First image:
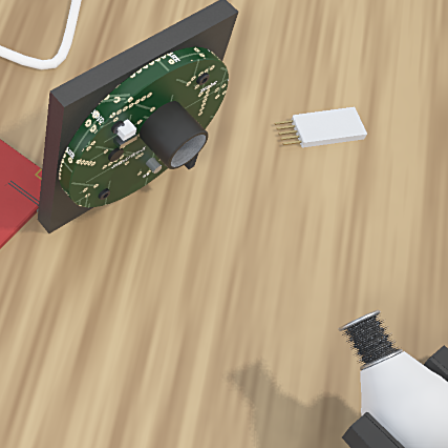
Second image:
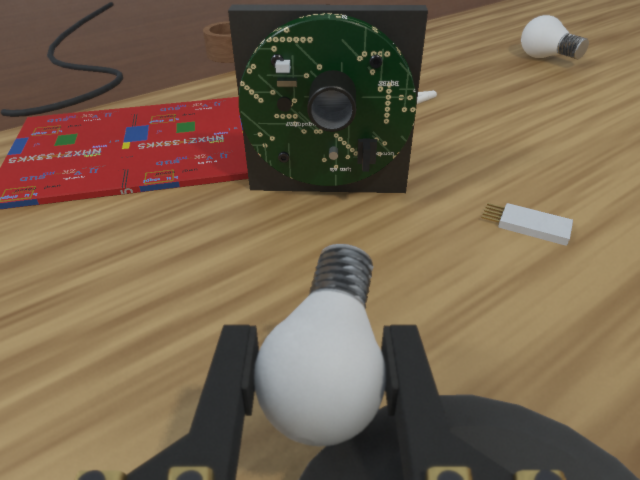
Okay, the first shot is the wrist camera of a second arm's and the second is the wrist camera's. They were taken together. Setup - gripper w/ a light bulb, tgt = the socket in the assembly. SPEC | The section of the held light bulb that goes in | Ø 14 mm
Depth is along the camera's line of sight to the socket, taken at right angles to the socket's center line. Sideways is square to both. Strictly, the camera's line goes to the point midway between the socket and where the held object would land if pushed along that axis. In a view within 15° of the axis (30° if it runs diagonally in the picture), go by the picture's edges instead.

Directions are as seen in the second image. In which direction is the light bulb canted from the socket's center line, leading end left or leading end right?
Right

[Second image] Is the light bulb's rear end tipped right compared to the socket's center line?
No

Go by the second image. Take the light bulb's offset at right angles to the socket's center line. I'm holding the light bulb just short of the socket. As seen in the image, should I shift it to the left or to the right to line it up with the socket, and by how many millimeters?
To the left, 6.0 mm

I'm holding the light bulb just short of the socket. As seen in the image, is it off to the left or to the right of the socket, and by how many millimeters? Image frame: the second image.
To the right, 6.0 mm

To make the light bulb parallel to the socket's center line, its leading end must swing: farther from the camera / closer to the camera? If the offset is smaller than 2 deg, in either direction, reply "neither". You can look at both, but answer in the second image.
Farther

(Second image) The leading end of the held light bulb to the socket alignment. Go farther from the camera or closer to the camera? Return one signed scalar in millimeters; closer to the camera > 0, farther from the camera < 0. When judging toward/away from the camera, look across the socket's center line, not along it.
+5.1
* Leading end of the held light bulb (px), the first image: (358, 318)
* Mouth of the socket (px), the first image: (188, 150)
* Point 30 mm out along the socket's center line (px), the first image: (249, 215)
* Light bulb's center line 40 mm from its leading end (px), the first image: (428, 443)
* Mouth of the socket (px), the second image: (331, 110)
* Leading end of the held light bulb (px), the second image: (346, 259)
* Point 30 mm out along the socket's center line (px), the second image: (328, 152)
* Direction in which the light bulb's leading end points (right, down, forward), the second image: [0.21, -0.77, 0.60]
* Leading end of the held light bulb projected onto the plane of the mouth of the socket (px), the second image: (347, 123)
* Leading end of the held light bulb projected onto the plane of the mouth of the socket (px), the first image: (198, 151)

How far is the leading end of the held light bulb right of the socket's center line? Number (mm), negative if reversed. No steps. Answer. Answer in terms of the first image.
+2.3

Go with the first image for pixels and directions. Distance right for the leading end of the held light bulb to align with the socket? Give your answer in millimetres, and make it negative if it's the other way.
-2.3
